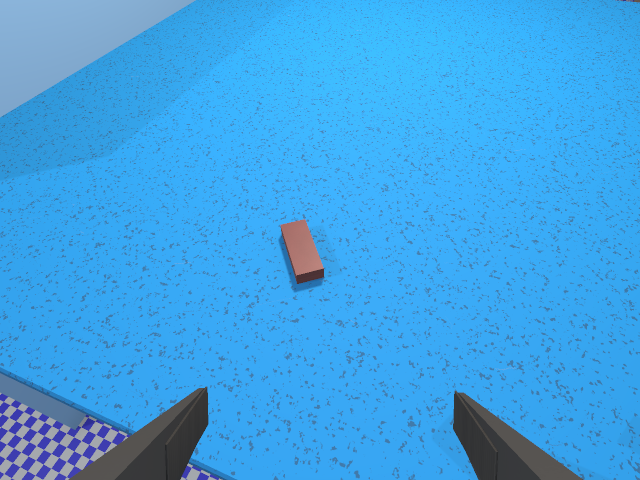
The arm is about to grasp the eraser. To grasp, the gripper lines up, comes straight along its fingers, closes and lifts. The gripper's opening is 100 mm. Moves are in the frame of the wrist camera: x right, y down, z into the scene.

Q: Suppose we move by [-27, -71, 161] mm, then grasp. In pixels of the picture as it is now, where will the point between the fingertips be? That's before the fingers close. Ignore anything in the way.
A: [292, 237]

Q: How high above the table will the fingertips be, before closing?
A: 16 mm

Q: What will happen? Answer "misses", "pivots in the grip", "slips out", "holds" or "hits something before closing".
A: holds
